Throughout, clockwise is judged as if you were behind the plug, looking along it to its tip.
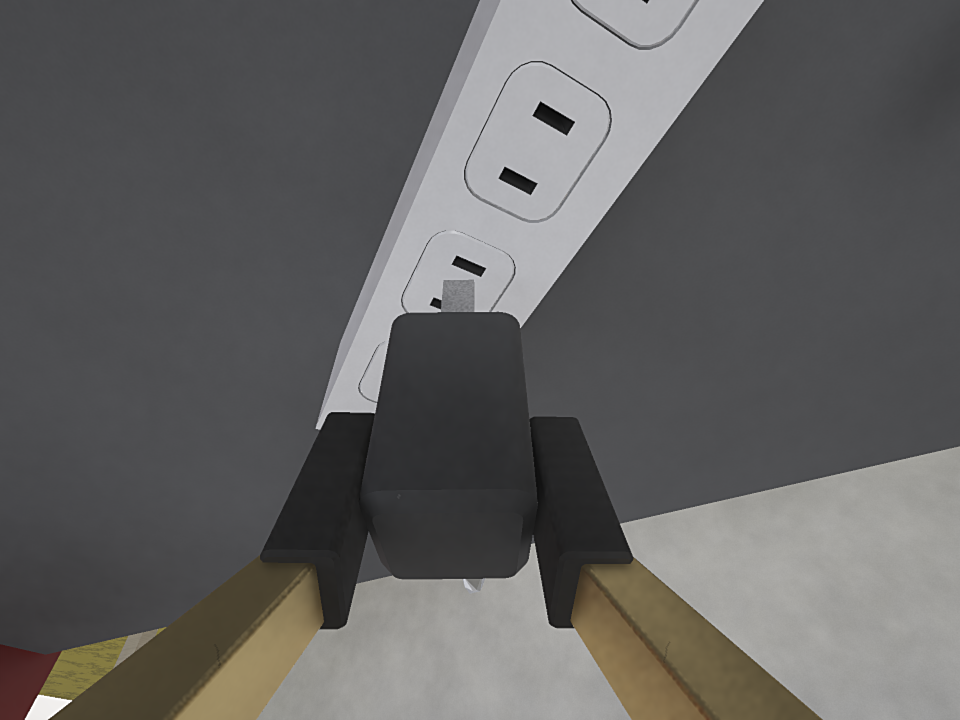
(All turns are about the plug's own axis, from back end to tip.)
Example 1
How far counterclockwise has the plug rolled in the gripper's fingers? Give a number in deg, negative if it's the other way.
4
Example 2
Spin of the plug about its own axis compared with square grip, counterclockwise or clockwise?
counterclockwise
